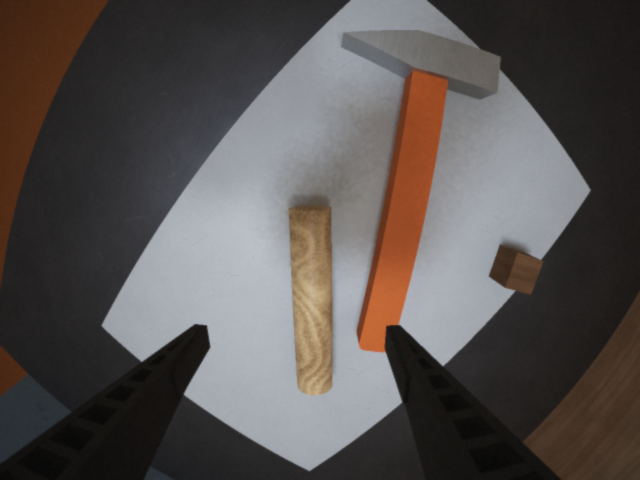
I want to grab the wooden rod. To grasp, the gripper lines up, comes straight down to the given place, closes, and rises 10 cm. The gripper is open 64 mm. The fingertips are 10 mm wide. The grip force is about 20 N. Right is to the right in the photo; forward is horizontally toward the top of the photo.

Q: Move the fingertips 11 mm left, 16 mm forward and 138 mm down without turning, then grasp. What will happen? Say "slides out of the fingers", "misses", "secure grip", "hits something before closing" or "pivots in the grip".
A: secure grip
